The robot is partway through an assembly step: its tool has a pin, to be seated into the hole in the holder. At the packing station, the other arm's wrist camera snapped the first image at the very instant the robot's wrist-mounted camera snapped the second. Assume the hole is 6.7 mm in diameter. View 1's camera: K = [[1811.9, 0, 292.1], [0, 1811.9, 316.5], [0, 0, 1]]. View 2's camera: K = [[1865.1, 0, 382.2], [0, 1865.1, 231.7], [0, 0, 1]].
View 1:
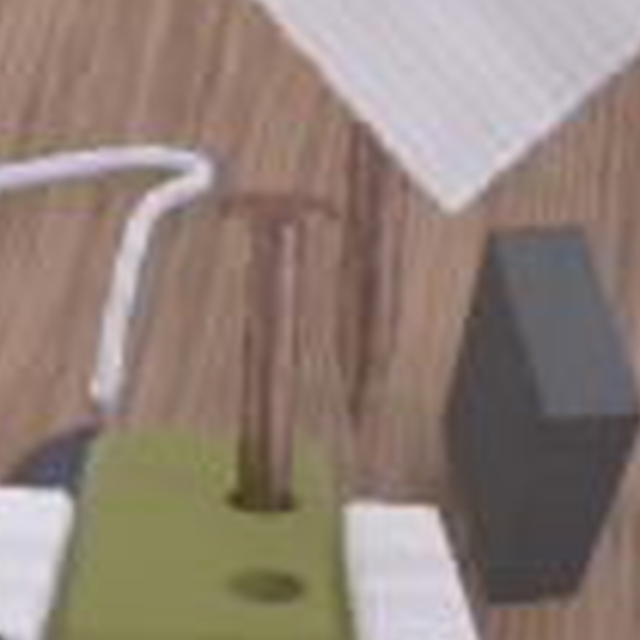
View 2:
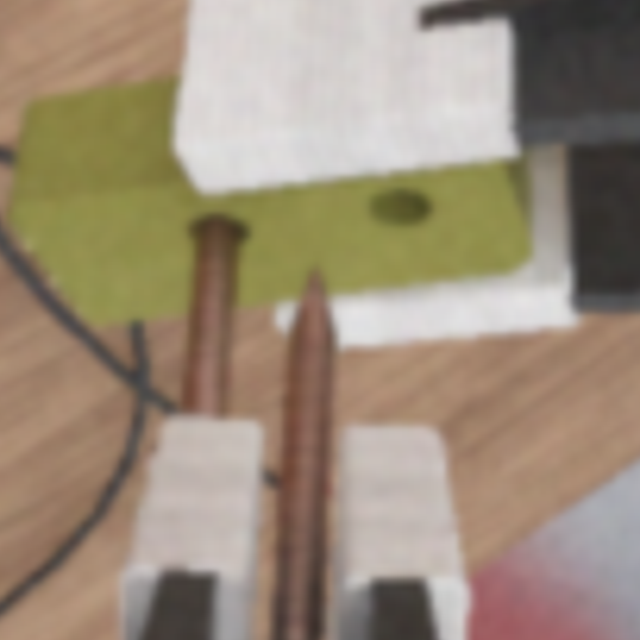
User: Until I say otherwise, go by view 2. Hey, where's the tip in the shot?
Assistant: (316, 268)
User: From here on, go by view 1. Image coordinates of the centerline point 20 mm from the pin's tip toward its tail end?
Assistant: (377, 192)
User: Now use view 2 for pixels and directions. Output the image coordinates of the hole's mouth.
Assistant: (400, 208)
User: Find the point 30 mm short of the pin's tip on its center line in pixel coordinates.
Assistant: (300, 557)
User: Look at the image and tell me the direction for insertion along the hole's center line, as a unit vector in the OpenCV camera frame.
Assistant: [0.02, -0.83, 0.55]
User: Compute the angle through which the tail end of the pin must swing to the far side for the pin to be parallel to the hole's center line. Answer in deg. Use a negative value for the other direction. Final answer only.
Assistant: 0
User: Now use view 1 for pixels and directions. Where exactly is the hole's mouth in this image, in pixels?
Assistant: (265, 586)
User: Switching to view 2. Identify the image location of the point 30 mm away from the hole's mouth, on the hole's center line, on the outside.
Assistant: (396, 474)
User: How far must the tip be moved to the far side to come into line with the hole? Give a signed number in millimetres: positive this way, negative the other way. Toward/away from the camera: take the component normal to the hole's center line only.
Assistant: 5.1
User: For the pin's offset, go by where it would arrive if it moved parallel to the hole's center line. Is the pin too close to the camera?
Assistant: Yes.
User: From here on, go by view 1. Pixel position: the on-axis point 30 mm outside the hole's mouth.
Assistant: (286, 215)
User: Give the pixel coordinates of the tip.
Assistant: (359, 434)
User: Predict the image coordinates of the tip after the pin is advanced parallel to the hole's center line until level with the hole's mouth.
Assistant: (351, 559)
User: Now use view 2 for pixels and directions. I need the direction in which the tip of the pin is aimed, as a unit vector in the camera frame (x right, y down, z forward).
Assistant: [0.02, -0.83, 0.56]
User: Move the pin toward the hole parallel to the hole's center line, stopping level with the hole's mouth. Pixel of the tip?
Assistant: (320, 176)
